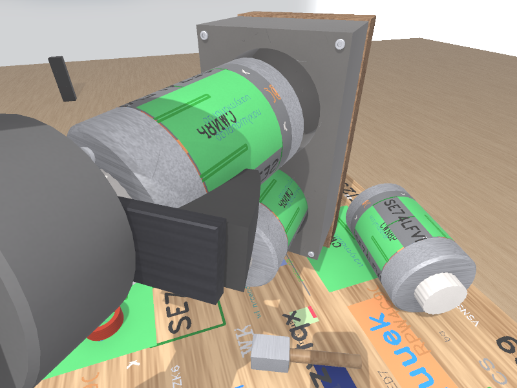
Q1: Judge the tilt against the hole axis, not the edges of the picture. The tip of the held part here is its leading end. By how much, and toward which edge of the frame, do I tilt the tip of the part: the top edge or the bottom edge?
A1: 4° toward the bottom edge
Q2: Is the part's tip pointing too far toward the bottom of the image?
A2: No
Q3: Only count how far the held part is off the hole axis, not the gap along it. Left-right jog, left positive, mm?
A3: 1.3 mm
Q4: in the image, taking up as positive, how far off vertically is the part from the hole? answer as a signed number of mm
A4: +1.5 mm
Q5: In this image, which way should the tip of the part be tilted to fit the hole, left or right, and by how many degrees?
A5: Left, 11 degrees
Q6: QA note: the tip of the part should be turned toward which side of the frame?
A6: Left
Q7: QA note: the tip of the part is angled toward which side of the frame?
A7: Right
